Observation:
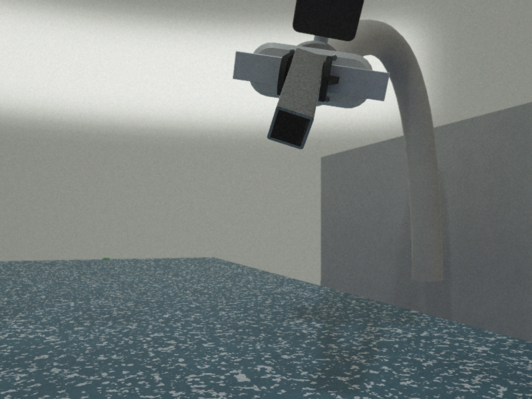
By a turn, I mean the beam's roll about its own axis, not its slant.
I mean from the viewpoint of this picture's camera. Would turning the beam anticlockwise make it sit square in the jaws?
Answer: yes
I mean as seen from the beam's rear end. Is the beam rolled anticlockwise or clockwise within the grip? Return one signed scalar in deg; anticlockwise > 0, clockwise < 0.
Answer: 10
